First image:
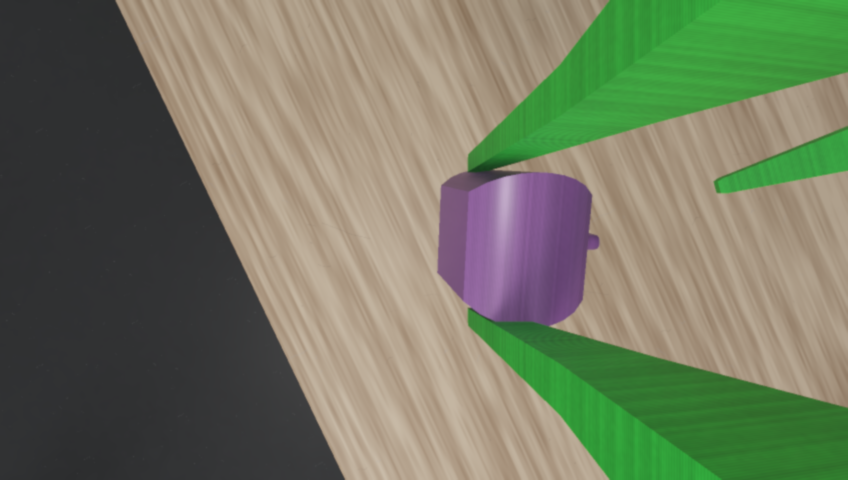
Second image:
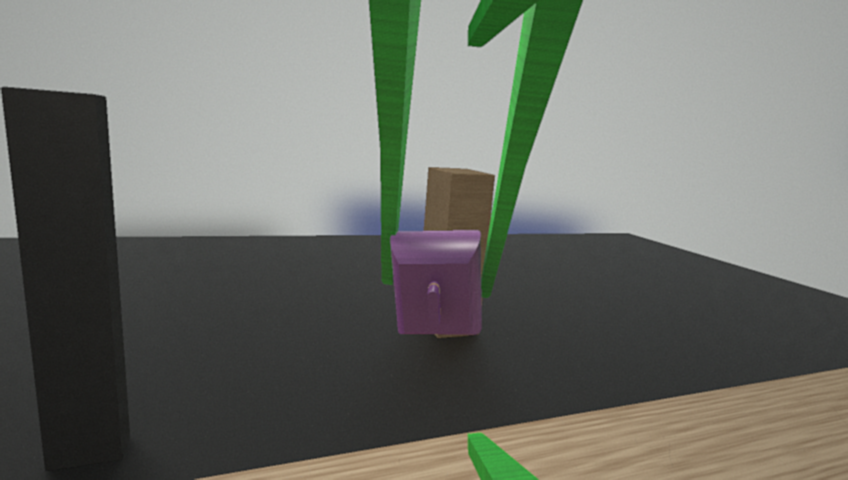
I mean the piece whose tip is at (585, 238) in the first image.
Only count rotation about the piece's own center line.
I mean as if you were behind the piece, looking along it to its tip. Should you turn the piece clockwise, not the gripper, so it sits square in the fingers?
No

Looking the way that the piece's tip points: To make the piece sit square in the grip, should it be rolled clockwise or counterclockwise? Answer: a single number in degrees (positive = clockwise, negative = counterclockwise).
-9

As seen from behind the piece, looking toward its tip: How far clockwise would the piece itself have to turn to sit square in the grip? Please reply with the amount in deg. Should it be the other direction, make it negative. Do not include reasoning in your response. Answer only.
-9

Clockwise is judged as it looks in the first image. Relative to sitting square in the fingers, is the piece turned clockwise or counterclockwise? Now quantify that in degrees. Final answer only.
9 degrees clockwise
